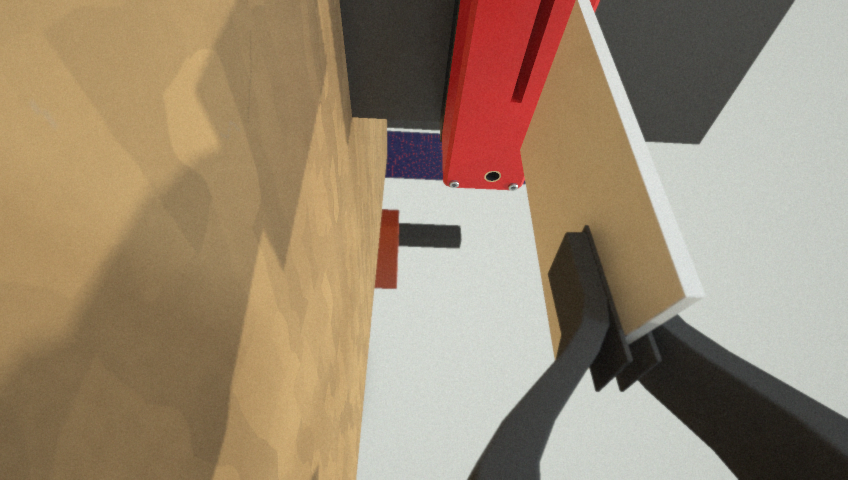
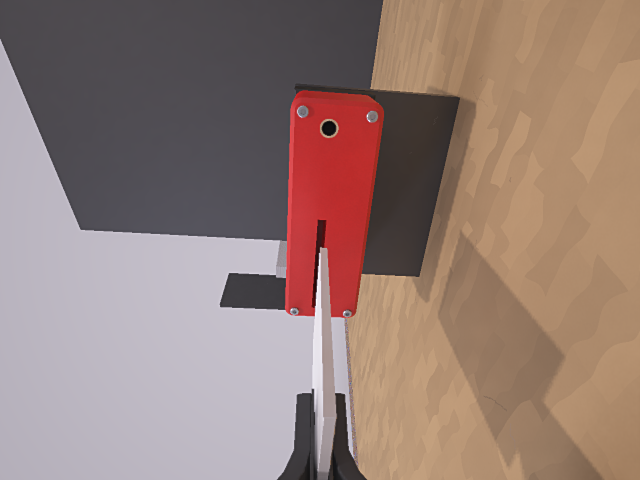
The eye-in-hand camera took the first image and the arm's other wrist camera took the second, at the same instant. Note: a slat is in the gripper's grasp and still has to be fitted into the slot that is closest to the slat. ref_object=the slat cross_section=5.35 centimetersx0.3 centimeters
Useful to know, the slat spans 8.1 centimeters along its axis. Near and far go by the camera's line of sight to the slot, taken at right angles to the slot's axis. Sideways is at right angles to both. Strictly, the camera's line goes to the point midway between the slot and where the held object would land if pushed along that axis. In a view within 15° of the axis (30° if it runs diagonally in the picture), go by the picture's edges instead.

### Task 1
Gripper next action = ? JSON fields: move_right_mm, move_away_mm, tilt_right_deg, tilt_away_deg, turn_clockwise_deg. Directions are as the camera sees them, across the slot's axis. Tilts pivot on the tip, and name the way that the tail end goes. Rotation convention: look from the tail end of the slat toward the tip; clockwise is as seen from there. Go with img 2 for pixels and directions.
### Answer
{"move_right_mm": -0.3, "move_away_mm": -0.2, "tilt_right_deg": 0, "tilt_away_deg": 0, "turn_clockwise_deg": 0}

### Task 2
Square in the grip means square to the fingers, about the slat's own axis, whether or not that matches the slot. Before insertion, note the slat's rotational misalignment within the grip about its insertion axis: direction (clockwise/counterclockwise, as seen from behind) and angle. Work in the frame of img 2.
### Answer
Clockwise, 4°

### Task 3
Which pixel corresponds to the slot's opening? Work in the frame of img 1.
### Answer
[536, 37]

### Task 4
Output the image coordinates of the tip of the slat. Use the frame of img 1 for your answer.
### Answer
[548, 87]

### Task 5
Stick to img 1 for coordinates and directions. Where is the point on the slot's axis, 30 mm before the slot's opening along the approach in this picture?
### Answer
[550, 94]

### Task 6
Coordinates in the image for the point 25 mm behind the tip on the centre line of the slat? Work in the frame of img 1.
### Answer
[562, 146]

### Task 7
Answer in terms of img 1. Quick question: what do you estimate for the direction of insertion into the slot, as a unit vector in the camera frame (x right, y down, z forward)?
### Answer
[0.01, -0.85, 0.53]

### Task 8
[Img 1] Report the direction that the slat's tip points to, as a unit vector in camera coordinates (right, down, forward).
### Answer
[0.00, -0.85, 0.53]

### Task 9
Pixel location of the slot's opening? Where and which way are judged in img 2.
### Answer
[318, 266]

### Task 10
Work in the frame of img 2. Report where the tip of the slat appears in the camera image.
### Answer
[319, 297]

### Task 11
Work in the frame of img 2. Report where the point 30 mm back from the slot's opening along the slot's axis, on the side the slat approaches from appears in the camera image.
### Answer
[319, 301]

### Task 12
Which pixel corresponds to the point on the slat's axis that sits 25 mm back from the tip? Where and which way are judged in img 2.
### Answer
[320, 335]

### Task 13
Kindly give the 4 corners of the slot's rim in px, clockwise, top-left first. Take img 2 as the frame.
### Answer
[317, 219], [326, 220], [319, 308], [311, 307]

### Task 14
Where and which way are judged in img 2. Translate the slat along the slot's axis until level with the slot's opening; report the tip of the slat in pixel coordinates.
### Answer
[319, 267]

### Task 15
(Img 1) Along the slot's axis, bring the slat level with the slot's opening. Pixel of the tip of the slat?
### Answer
[535, 36]
